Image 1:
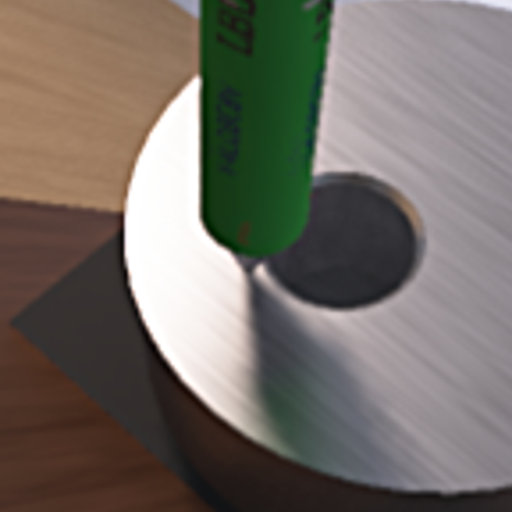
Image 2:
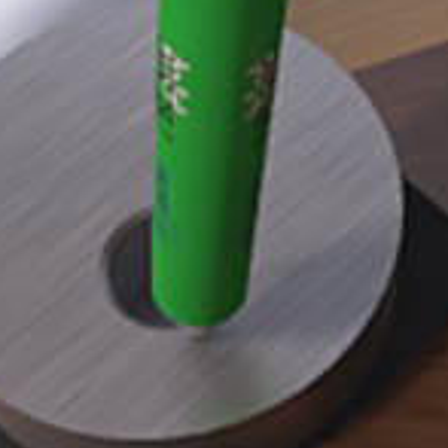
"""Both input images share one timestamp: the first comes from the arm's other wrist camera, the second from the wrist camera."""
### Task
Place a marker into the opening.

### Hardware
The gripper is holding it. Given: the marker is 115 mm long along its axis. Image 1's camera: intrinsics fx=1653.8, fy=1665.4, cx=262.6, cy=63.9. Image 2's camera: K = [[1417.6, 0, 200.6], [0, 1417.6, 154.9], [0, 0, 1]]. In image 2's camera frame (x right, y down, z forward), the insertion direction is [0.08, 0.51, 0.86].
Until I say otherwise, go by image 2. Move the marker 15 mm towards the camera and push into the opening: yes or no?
No. That move goes the wrong way. Swing the marker's back end 8 degrees left and 2 degrees towards the camera, pivoting on its leading end. Move the marker 15 mm away from the camera. Then slide it straight in.
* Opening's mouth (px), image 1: [341, 238]
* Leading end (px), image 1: [248, 270]
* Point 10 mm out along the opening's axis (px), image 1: [341, 198]
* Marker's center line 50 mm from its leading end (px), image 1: [261, 80]
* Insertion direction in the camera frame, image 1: [0.03, 0.66, 0.75]
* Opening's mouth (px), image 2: [170, 265]
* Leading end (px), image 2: [195, 337]
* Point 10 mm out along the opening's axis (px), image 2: [164, 239]
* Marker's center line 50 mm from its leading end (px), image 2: [208, 177]
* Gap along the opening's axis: 0 mm
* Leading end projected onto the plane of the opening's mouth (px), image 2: [195, 338]
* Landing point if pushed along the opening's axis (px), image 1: [248, 271]
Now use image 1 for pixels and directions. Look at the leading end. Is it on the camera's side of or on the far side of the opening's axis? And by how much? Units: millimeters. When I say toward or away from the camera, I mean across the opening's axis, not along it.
Camera's side, 5 mm
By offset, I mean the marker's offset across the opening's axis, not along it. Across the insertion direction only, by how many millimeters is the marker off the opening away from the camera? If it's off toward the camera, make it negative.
-5 mm
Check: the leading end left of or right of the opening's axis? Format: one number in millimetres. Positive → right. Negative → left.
-14
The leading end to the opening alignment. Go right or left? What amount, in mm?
Right, 14 mm
